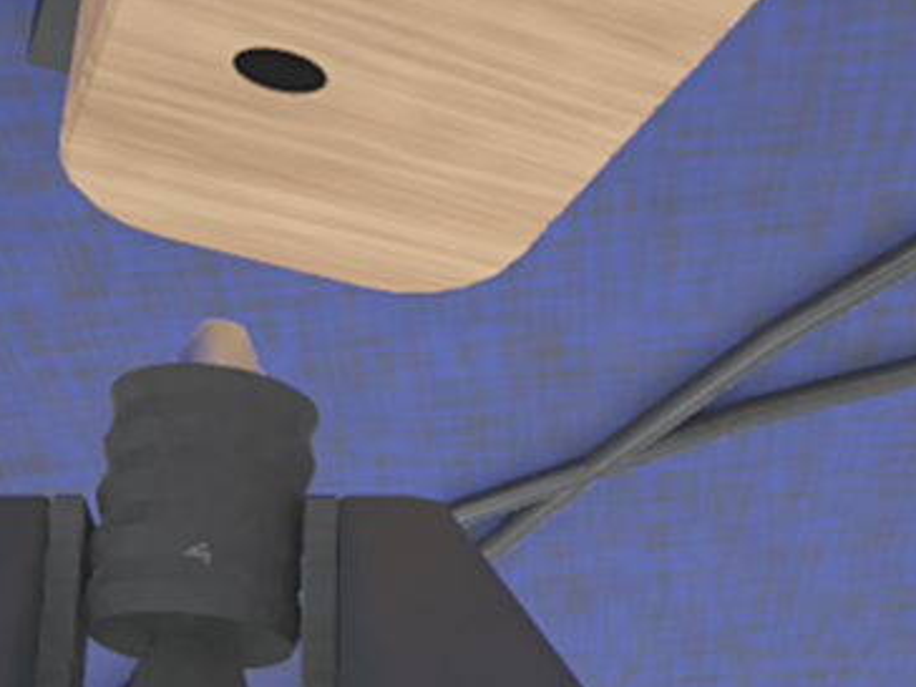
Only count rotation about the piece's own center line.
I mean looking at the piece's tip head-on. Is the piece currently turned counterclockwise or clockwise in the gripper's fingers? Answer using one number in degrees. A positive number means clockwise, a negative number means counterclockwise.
-20
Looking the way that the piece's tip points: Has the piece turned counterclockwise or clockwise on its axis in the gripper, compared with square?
Clockwise
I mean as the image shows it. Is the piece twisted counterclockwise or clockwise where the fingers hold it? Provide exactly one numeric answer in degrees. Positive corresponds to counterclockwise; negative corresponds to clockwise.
-20
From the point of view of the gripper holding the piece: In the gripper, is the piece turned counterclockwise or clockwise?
Clockwise
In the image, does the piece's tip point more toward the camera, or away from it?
Away
